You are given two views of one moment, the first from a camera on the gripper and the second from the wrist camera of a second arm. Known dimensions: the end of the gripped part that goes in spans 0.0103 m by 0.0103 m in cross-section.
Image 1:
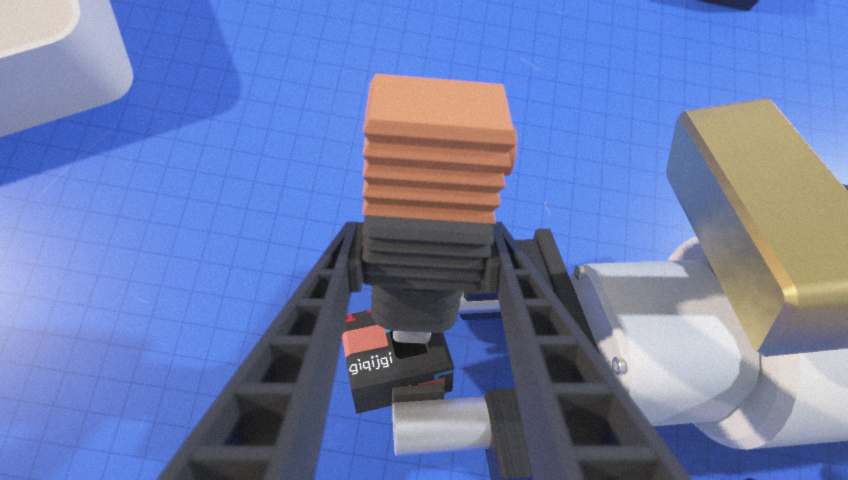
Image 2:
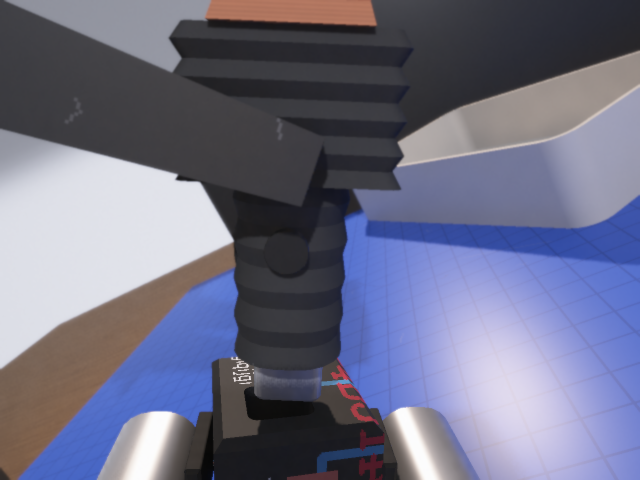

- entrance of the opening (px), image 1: (410, 340)
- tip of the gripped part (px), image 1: (411, 328)
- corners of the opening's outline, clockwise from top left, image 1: (388, 329), (423, 321), (432, 352), (396, 360)
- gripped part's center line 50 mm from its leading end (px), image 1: (428, 195)
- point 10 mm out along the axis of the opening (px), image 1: (409, 320)
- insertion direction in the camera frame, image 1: [0.01, 0.69, 0.72]
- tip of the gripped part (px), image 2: (289, 382)
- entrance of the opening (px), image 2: (278, 400)
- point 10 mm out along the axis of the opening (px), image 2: (278, 342)
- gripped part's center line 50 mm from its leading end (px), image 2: (298, 48)
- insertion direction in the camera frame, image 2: [-0.02, 0.98, 0.19]
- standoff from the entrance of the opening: 0.3 cm
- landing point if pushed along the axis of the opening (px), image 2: (289, 401)
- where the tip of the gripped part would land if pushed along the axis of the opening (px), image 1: (412, 335)
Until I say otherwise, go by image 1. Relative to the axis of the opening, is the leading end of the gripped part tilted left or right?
left
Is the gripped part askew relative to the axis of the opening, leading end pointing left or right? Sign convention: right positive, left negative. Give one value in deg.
-6
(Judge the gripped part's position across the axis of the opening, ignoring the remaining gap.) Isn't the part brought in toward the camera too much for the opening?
No
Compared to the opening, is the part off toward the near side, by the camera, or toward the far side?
Toward the far side, 2 mm.
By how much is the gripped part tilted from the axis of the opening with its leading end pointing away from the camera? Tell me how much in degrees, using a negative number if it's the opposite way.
-1
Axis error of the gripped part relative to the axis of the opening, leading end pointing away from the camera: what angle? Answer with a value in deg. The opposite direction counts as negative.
-1
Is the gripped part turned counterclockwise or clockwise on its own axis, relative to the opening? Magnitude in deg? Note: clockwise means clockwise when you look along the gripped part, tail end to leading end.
clockwise, 14°
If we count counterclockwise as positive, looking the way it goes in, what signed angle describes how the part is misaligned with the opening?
-14°
